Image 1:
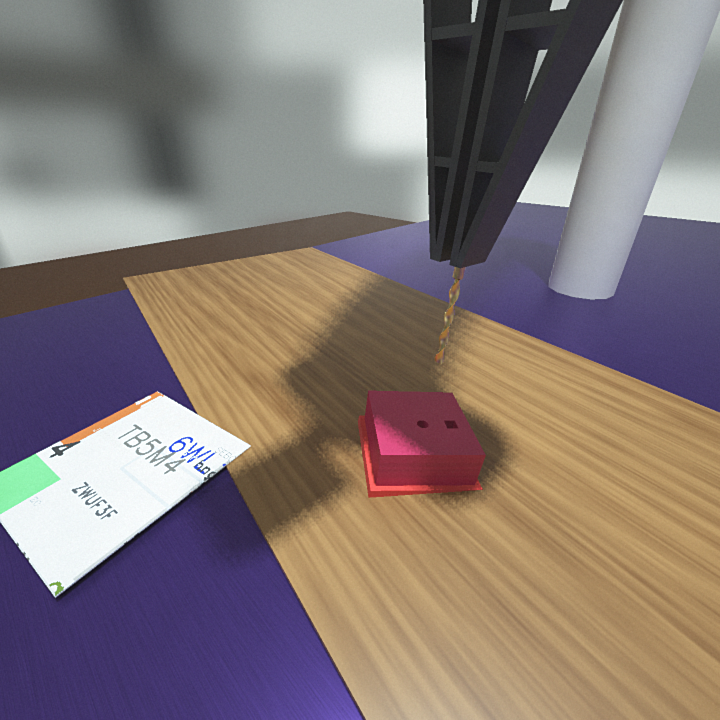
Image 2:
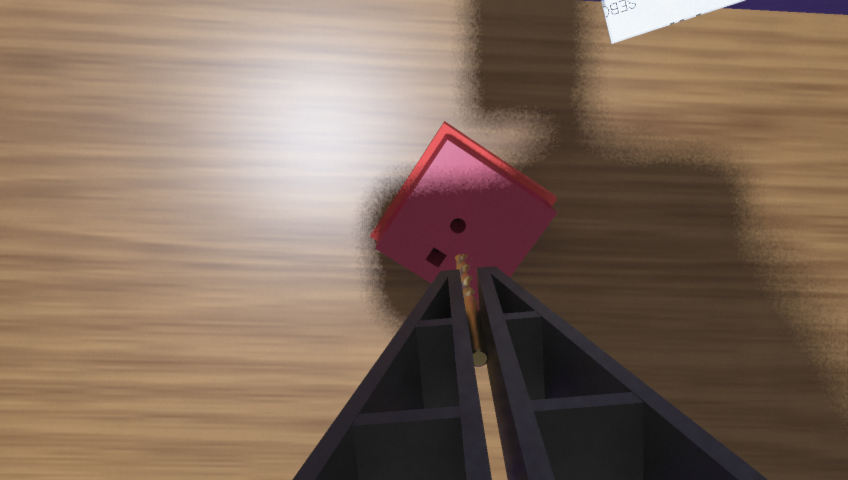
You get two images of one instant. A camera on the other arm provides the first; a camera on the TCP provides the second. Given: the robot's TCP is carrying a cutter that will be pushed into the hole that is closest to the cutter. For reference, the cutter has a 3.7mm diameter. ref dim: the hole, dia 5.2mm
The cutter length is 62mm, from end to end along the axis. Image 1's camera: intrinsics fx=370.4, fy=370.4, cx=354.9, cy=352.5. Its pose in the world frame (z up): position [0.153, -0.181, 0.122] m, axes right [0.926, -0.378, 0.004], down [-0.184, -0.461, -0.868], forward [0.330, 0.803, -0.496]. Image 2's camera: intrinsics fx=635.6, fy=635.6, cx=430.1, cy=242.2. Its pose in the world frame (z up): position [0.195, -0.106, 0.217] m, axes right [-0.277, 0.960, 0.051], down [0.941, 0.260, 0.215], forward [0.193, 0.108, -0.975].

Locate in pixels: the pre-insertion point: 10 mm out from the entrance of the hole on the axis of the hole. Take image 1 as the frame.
x=426, y=405

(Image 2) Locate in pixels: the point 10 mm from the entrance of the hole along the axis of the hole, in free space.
x=459, y=234

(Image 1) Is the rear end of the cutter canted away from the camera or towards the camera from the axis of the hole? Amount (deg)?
0.0 degrees

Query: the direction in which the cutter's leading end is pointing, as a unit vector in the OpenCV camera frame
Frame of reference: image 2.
[-0.01, -0.28, 0.96]

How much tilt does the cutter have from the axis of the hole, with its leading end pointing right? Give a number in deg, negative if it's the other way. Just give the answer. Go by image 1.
0.1

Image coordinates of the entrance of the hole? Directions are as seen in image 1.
x=422, y=424

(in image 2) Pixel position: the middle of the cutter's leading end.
x=461, y=256

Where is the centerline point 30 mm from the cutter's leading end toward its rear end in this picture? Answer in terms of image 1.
x=455, y=289

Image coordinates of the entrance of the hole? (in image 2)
x=458, y=225

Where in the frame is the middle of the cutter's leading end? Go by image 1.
x=438, y=361

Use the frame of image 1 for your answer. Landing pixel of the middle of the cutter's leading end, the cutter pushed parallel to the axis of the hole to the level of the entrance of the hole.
x=423, y=424

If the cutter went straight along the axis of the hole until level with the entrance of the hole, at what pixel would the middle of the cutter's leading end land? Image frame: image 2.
x=456, y=226

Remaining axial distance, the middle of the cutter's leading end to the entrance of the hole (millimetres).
32.0 mm
